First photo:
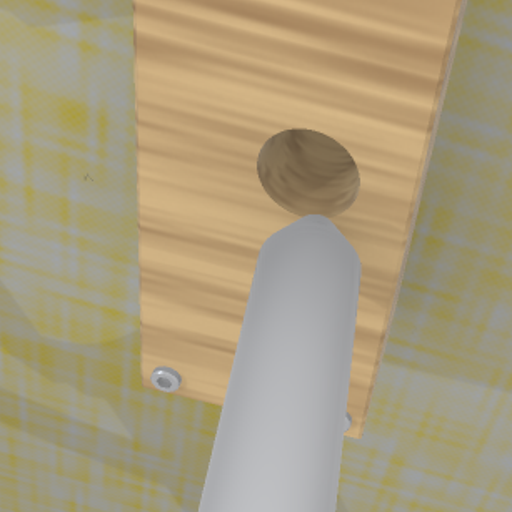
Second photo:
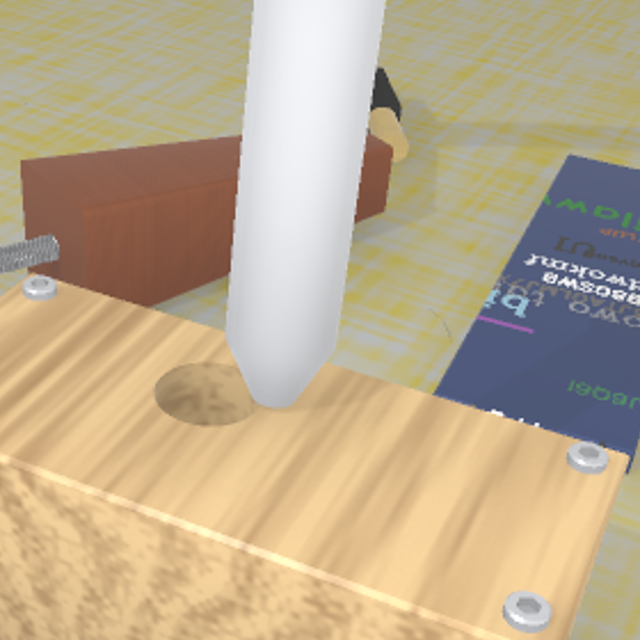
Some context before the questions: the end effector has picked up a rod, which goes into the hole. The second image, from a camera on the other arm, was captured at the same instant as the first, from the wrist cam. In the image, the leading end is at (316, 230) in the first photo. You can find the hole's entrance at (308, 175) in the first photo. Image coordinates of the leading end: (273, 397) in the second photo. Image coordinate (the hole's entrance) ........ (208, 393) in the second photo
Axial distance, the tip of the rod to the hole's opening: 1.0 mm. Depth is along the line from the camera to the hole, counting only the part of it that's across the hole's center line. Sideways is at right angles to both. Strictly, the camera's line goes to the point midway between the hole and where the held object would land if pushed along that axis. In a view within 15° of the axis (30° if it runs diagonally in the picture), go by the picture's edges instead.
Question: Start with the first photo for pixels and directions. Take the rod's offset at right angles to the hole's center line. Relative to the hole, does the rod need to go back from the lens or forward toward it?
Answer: Forward toward the lens, 8.8 mm.

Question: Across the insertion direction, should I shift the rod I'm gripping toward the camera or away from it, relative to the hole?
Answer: I should shift it toward the camera.

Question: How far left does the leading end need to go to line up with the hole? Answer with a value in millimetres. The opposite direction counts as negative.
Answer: 4.4

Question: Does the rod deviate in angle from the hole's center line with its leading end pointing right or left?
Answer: left

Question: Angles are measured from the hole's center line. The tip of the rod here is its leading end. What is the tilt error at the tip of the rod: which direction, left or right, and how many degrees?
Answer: Left, 7°
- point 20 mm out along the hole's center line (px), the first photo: (275, 250)
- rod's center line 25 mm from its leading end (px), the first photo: (298, 331)
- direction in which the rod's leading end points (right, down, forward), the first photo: [0.00, -0.70, 0.72]
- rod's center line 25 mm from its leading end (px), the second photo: (291, 239)
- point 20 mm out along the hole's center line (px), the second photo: (213, 277)
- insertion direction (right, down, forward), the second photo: [-0.06, 0.78, 0.62]
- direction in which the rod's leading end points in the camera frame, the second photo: [-0.09, 0.85, 0.52]
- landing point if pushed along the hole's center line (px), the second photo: (273, 402)
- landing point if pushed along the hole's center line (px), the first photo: (317, 226)
